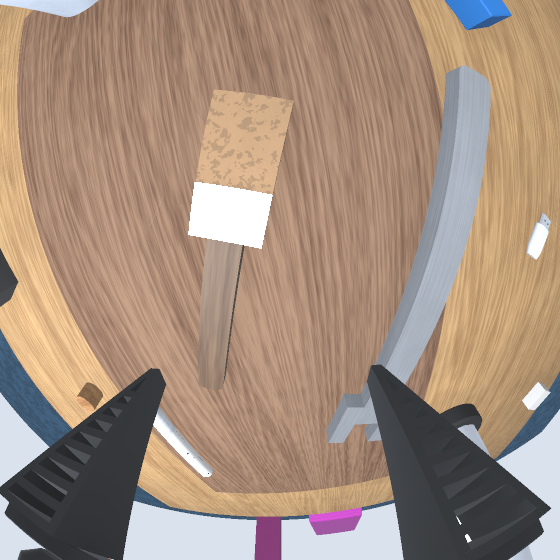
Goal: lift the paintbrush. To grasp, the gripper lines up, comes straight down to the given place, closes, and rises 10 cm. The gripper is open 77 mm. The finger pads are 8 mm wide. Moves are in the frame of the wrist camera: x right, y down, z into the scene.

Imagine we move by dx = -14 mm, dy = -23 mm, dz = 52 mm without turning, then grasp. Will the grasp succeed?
Yes.

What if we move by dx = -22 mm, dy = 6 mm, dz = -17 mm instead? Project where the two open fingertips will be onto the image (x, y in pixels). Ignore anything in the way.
[97, 398] and [315, 416]
